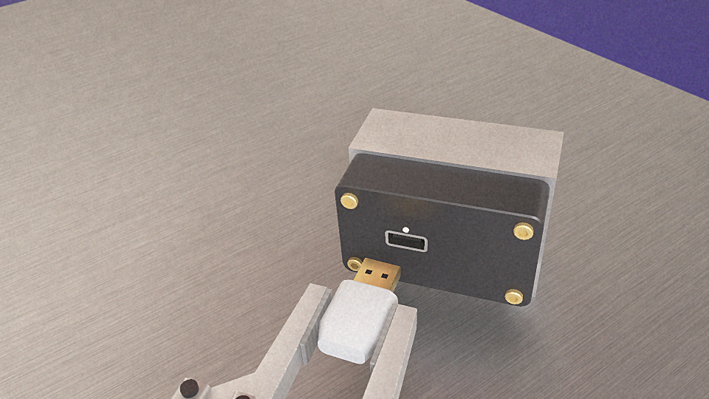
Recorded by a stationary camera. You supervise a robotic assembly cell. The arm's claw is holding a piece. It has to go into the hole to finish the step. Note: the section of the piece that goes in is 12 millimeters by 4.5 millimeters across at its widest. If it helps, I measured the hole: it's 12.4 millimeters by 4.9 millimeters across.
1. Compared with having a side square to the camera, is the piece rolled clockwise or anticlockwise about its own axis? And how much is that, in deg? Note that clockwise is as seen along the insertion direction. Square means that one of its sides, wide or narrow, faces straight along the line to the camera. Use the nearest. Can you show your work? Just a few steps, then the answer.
Across its tip, its midline runs from (365, 261) to (401, 271)
Square to the camera, that would run from (366, 257) to (400, 274)
So it's rolled about 19° anticlockwise
=> anticlockwise, 19°

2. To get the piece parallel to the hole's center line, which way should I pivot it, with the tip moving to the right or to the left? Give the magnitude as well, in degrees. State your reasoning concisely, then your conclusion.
Tip at (383, 266)
30 mm back along its center line: (347, 338)
If it were straight, that would be at (351, 340)
The difference has a component of 4.3 px to the left
At about 3.55 px/mm, that's 4.3 / 3.55 = 1.2 mm
Its rear end leans asin(1.2 / 30) = 2° that way, so its tip points to the right
=> left, 2°

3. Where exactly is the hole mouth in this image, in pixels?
(406, 241)

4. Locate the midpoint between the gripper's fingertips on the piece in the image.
(362, 305)

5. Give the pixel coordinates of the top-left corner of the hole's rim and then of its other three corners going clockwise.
(388, 232), (424, 239), (424, 250), (388, 243)

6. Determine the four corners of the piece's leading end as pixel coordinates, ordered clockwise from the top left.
(365, 257), (401, 266), (400, 275), (365, 266)

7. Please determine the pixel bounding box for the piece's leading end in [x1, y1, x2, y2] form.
[365, 257, 401, 275]

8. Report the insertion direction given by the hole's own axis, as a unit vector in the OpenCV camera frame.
[0.33, -0.62, 0.71]

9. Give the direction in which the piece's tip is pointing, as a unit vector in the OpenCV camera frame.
[0.37, -0.61, 0.70]

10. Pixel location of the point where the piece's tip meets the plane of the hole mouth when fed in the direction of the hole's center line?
(395, 238)

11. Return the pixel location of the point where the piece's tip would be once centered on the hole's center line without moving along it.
(394, 269)
